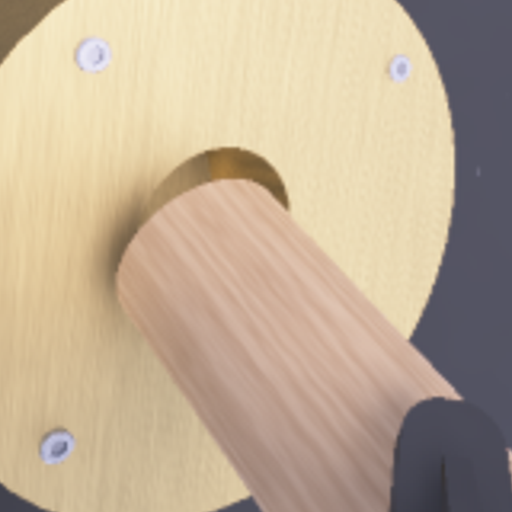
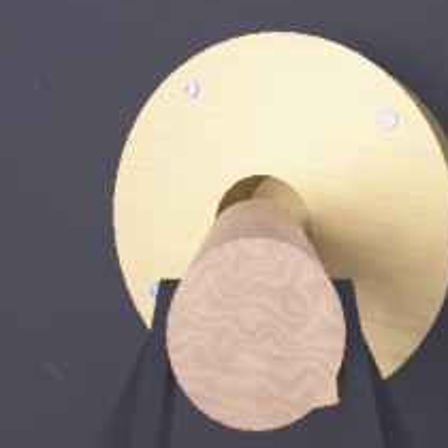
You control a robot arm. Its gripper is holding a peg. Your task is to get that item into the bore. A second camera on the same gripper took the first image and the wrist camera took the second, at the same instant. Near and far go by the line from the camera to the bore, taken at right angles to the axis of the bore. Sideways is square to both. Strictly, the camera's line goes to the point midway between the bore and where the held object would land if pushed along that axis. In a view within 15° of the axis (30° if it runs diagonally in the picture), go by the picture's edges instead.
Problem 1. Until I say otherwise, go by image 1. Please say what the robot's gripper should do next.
Tilt the peg's rear end 15.6° up in the image and 13.5° closer to the camera, pivoting on its tip. Move the peg 0.0037 m up in the image and 0.0041 m farther from the camera. Then slide it straight in.
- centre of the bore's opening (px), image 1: (217,232)
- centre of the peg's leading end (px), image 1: (201,252)
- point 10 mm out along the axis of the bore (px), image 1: (253,252)
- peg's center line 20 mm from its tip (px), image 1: (275,344)
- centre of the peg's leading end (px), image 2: (256,253)
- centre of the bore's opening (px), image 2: (261,227)
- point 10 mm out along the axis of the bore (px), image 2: (247,232)
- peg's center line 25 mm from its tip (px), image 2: (256,273)
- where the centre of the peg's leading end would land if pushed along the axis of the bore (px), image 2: (262,250)
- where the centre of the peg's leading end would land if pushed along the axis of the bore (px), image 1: (185,243)
